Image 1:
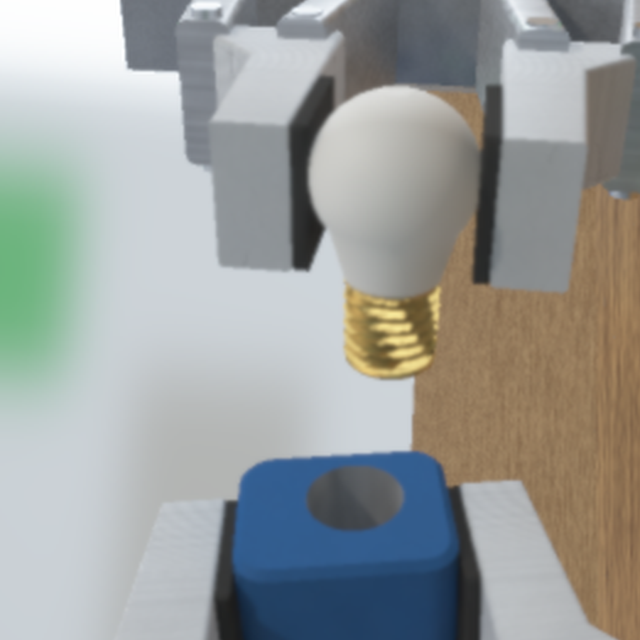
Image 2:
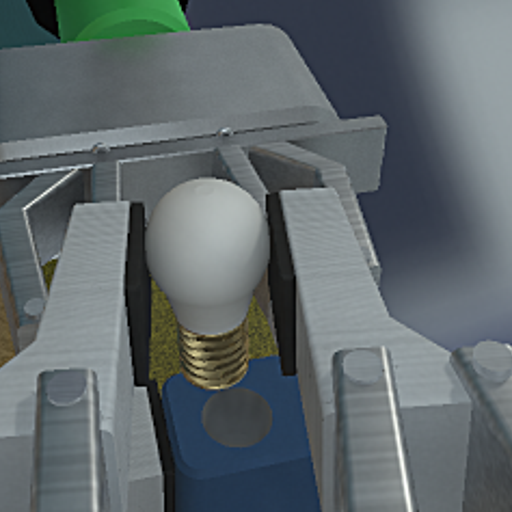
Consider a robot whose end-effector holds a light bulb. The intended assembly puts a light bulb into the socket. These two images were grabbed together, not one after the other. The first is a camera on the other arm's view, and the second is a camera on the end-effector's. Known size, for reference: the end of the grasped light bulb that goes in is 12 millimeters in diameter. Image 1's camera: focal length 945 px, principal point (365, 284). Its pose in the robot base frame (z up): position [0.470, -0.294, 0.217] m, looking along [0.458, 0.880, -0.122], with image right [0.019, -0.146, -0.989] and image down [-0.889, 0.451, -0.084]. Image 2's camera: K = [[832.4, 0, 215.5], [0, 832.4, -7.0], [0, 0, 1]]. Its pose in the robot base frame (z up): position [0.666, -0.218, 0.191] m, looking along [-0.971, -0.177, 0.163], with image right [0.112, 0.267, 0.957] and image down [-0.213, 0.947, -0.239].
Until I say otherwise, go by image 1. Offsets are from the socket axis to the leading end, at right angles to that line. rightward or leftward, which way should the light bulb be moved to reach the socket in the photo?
leftward
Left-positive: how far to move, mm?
5 mm
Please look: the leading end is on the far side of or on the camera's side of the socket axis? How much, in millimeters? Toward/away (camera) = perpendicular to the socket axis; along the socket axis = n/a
far side, 5 mm
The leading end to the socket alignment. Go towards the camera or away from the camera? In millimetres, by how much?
towards, 5 mm
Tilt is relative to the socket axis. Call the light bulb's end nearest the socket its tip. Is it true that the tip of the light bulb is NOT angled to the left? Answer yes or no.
no
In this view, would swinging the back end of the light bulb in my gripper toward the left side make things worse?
No
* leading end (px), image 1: (389, 355)
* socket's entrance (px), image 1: (354, 496)
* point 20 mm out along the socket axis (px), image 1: (348, 370)
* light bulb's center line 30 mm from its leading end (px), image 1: (396, 132)
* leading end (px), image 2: (214, 363)
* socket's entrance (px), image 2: (237, 416)
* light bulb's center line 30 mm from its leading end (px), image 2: (205, 215)
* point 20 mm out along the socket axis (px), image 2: (238, 331)
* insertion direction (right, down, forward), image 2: [0.00, 0.93, 0.38]
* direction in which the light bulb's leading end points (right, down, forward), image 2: [0.04, 0.93, 0.37]
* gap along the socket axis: 19 mm
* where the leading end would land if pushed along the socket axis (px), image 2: (214, 444)
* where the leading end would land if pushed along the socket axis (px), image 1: (392, 471)
